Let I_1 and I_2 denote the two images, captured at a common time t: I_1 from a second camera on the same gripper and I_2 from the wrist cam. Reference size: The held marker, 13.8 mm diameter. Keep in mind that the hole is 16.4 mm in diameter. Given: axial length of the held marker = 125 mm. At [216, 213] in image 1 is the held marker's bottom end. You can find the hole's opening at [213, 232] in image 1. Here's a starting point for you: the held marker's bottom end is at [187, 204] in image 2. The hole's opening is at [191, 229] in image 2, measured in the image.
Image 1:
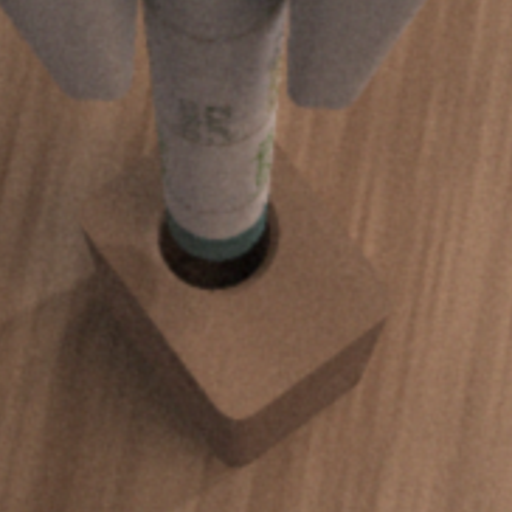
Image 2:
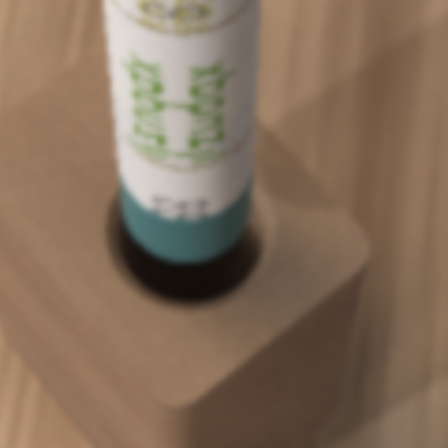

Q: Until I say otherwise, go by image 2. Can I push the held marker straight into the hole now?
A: Yes. It's lined up and straight, so guide it straight in.
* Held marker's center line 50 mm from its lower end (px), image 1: [215, 92]
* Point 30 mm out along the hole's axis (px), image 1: [211, 171]
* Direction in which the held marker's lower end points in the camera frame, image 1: [0.02, 0.24, 0.97]
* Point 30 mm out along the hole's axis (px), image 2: [191, 113]
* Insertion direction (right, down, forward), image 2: [0.02, 0.47, 0.88]
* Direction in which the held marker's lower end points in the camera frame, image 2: [0.02, 0.48, 0.88]
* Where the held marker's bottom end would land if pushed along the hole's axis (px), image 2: [187, 234]
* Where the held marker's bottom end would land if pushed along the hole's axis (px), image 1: [216, 229]
